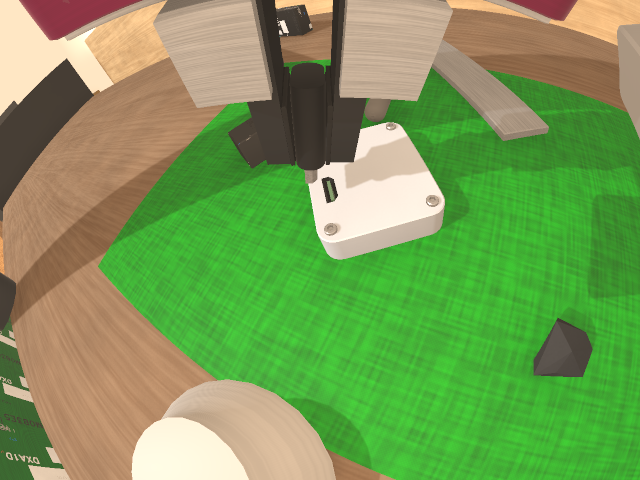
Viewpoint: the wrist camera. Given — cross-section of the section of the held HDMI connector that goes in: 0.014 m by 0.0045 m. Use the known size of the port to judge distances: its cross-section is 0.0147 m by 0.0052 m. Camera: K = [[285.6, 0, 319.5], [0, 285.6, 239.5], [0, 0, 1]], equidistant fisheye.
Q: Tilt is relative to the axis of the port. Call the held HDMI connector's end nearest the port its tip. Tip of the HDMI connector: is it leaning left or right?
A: Left.
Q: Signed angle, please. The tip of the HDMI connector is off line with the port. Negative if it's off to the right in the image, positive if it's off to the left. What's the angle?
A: 14.1°
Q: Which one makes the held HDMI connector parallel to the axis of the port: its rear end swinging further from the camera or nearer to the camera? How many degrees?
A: 4.4 degrees further
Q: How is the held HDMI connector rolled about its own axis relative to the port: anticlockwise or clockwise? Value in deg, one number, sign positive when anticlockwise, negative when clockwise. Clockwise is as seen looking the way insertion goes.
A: -7.6
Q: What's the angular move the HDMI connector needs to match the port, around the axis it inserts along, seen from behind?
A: 7.6 degrees counterclockwise
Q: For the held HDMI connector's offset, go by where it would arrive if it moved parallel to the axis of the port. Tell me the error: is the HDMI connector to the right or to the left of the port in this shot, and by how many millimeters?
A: To the left, 4 millimeters
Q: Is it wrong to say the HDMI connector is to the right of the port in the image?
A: Yes
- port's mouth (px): [329, 188]
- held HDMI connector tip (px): [311, 170]
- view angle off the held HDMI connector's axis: 46.2 degrees
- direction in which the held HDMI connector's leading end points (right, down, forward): [0.01, 0.53, 0.85]
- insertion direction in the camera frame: [0.26, 0.52, 0.81]
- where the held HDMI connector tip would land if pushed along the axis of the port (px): [319, 190]
